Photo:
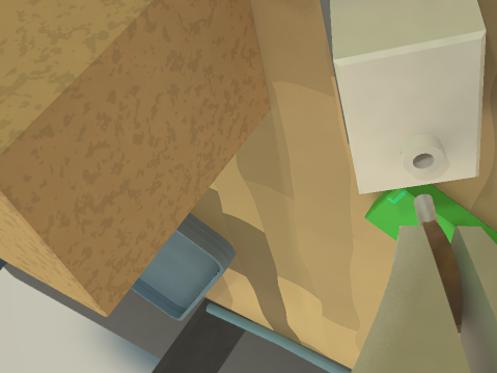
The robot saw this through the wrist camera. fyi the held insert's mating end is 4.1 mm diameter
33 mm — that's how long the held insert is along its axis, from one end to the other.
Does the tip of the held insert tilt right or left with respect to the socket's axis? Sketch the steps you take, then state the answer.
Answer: Tip at [422, 199]
20 mm back along its center line: [441, 275]
If it were straight, that would be at [434, 273]
The difference has a component of 6.5 px right
At about 5.03 px/mm, that's 6.5 / 5.03 = 1.3 mm
Its back end leans asin(1.3 / 20) = 4° that way, so its tip points left
=> Left
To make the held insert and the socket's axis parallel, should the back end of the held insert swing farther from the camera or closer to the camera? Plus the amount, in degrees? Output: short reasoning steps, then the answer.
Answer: If it were straight, the held insert would be seen about 49° from end-on
It's seen about 53° from end-on
Its back end leans 53 - 49 = 4° farther from the camera, so its tip points closer to the camera
=> 4 deg closer
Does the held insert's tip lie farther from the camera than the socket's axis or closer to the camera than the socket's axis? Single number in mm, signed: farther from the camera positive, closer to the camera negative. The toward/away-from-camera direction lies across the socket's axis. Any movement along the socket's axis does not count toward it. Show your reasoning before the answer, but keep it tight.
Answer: Tip at [422, 199], socket at [423, 161]
Gap along the axis ≈ 6.8 mm
Pushed straight in, it lands at [419, 177]
Its miss has a component of 15.0 px farther from the camera
Scale that way ≈ 3.07 px/mm
Offset = 15.0 / 3.07 = 4.9 mm
=> +4.9
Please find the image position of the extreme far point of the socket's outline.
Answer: [424, 168]
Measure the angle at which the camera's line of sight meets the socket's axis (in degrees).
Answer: 46
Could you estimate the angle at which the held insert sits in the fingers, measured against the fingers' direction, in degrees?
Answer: 12
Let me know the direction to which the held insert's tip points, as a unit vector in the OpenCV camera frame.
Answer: [-0.07, -0.85, 0.52]
